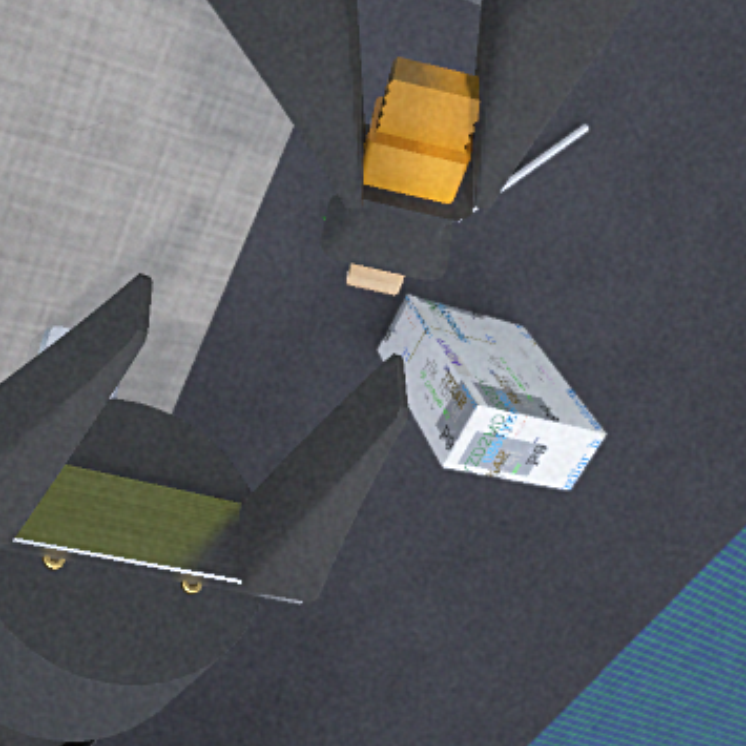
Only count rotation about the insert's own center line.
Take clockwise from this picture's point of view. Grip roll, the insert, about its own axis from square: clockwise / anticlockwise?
Clockwise
